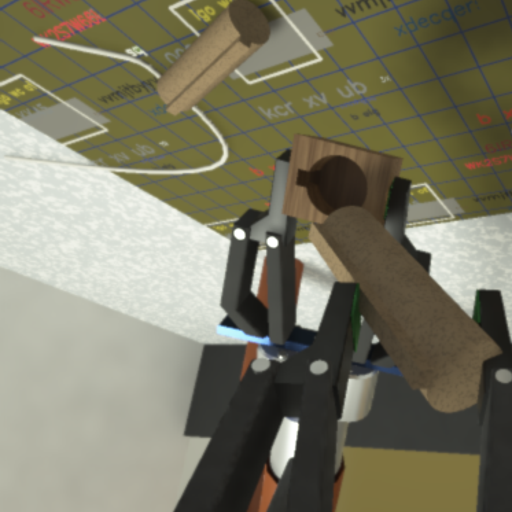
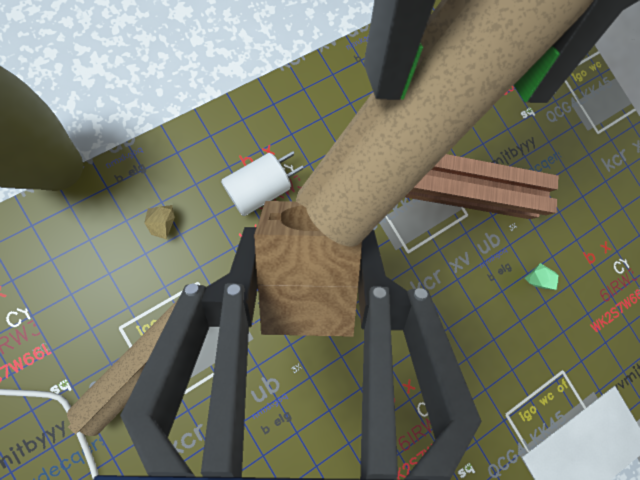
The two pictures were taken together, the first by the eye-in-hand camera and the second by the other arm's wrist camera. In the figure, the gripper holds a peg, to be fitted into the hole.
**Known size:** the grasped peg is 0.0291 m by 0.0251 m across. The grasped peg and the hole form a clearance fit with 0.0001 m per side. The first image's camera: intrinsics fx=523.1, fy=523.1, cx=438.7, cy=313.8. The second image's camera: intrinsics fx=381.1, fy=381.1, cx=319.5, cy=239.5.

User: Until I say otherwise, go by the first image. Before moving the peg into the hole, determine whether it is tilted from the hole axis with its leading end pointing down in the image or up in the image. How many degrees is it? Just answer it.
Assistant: 17.2° up

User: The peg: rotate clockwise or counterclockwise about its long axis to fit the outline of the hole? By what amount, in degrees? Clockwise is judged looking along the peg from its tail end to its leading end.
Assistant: 2.8° counterclockwise

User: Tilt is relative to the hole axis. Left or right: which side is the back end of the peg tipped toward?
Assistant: Right

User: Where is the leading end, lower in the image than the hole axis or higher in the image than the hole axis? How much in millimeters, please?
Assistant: 19 mm lower

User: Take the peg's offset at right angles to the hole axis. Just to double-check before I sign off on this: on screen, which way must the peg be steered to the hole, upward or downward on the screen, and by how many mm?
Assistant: Upward, 19 mm

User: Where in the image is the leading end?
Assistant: [348, 235]

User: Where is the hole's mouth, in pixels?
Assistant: [336, 186]

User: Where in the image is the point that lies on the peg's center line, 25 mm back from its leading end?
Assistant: [372, 263]

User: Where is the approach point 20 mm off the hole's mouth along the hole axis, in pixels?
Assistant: [326, 190]

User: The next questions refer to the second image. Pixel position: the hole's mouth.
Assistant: [309, 217]

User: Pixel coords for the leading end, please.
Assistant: [334, 219]

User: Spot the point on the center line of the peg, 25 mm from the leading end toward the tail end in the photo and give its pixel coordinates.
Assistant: [377, 170]

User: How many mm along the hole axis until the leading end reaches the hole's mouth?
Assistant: 7 mm

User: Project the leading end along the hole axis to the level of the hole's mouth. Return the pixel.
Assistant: [333, 236]

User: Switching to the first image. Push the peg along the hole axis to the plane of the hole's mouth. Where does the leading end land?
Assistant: [351, 232]
